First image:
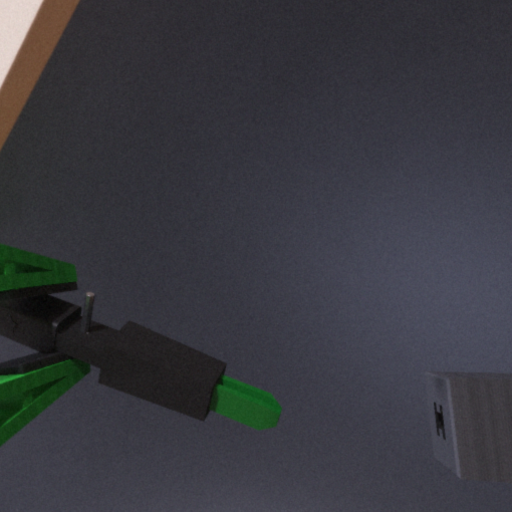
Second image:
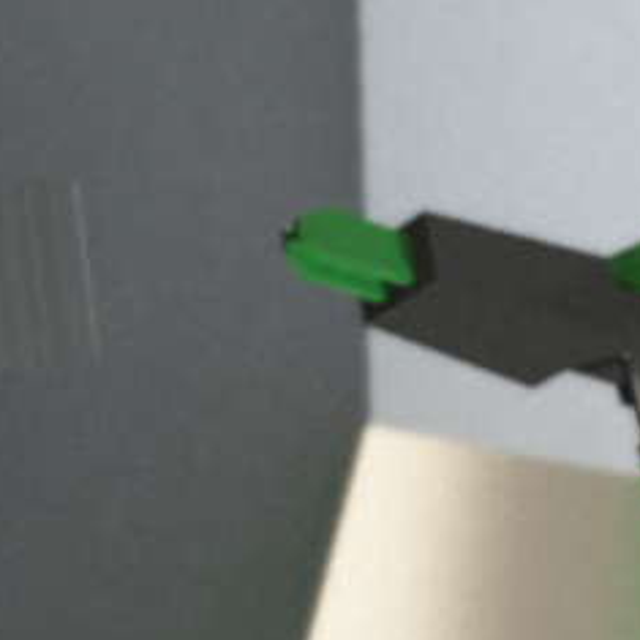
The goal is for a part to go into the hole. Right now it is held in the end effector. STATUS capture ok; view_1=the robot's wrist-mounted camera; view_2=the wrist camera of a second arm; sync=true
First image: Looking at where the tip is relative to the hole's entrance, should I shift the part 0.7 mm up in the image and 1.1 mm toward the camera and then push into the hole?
Not yet. Swing the part's rear end 20° down in the image, pivoting on its tip. Turn it 25° counterclockwise, as seen from its rear end. Then make that move, and guide it straight in.
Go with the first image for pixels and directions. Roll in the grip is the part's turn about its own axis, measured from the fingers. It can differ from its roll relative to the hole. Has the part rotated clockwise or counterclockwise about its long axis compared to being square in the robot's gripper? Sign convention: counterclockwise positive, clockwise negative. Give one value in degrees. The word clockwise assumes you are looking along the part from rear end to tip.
-17
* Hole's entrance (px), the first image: (439, 420)
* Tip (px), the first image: (279, 417)
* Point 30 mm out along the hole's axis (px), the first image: (243, 411)
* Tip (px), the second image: (290, 235)
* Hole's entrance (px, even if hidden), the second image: (51, 269)
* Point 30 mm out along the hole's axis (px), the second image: (355, 237)
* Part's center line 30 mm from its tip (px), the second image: (550, 317)
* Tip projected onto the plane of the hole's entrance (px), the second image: (45, 260)
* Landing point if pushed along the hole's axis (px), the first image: (438, 424)
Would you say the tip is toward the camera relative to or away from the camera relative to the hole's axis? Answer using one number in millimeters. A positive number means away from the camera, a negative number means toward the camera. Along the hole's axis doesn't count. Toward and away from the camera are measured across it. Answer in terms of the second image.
1.0
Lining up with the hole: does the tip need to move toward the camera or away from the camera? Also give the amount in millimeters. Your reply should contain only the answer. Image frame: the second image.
Toward, 1.0 mm
